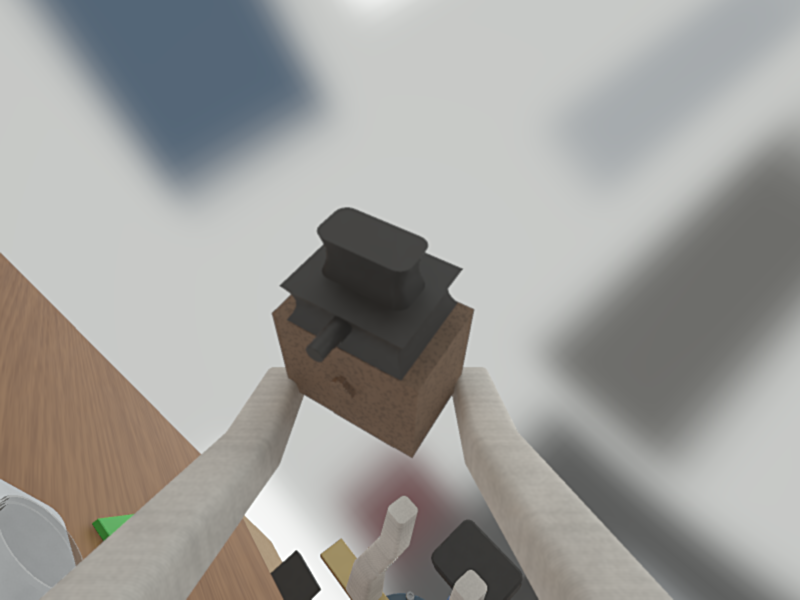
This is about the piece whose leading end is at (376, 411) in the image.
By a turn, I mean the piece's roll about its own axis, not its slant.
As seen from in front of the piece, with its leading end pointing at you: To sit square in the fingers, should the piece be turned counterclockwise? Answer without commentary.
No
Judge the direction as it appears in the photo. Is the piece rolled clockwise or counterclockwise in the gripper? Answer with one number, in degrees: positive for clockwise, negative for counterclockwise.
31.5
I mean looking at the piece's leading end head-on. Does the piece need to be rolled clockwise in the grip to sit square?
Yes
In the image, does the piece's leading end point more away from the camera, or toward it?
Away
